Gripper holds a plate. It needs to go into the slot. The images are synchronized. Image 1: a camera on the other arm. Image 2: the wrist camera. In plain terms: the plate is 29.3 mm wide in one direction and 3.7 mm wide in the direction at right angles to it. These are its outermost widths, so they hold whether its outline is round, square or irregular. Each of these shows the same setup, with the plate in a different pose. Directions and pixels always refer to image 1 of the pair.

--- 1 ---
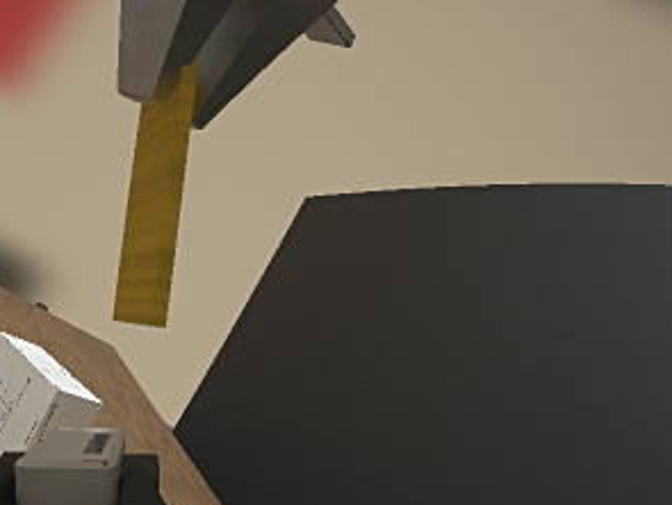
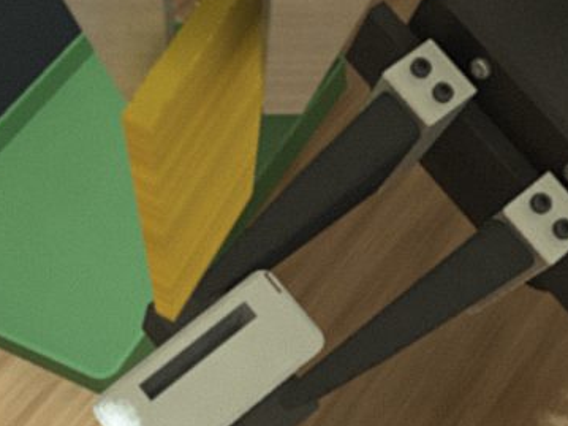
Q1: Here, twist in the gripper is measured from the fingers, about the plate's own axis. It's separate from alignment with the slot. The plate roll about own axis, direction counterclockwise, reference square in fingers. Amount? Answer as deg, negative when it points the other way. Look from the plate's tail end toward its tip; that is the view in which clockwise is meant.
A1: -30
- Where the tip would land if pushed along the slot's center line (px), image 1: [136, 449]

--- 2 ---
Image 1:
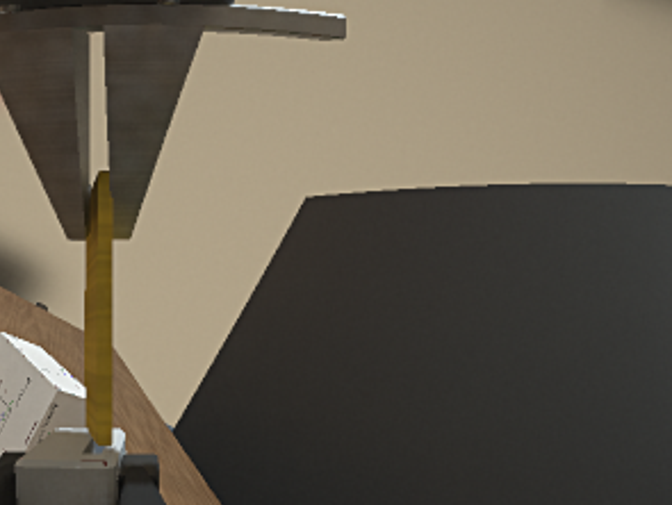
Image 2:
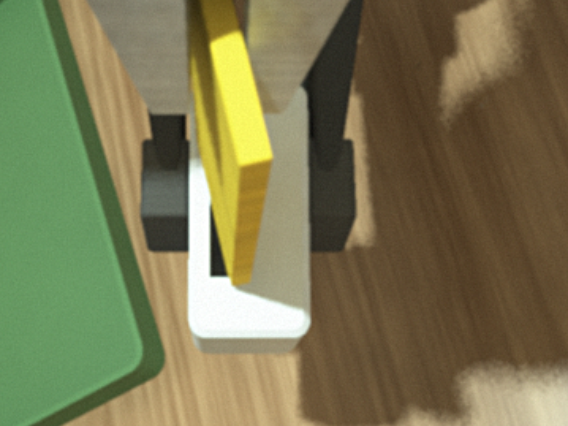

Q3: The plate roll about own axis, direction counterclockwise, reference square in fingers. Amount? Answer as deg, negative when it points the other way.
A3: 13
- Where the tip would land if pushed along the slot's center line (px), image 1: [97, 441]
